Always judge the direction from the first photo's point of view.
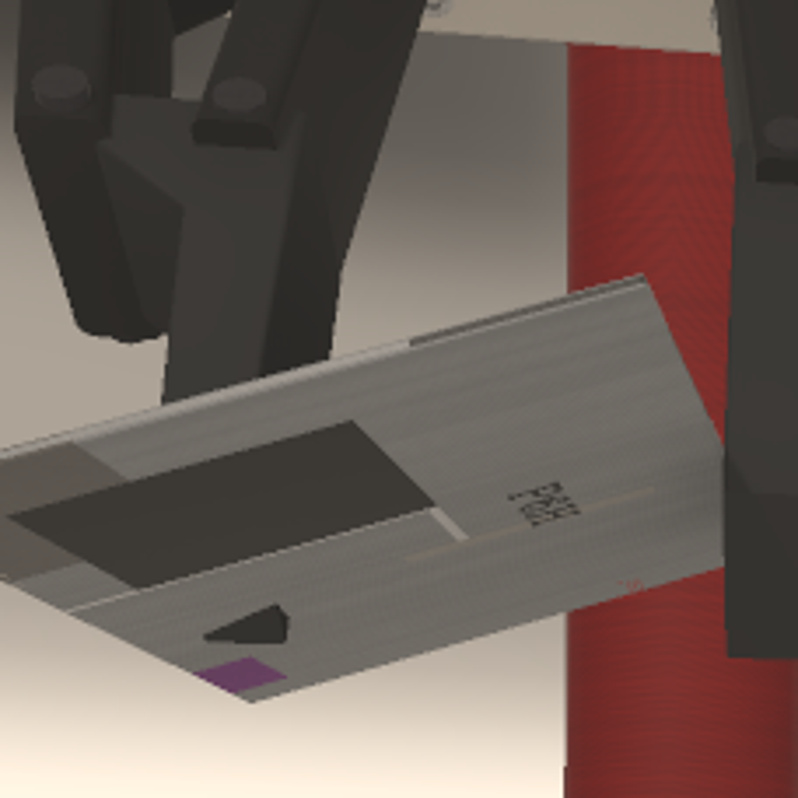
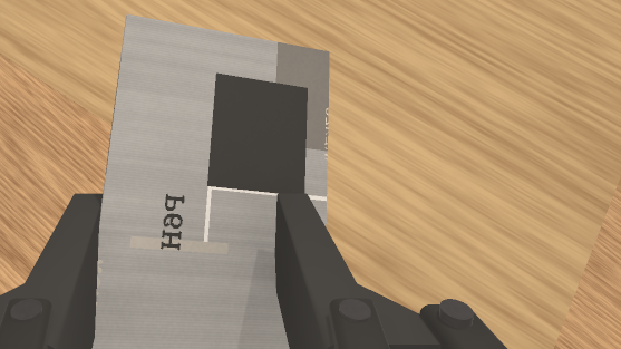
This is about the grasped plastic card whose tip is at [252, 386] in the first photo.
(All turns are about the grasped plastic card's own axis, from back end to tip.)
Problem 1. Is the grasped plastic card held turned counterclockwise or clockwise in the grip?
Counterclockwise
